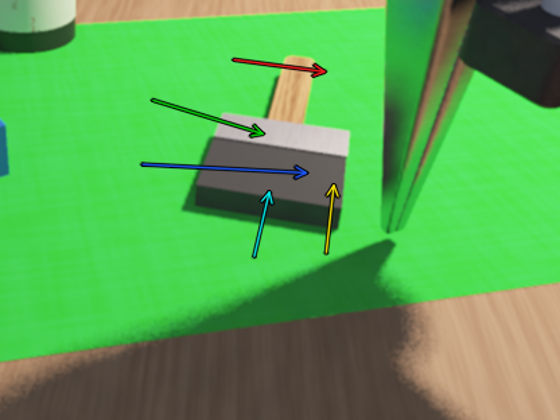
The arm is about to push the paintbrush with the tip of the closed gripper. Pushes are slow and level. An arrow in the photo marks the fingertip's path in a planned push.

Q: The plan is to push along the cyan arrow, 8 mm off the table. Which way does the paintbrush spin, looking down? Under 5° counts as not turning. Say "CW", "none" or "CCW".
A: none
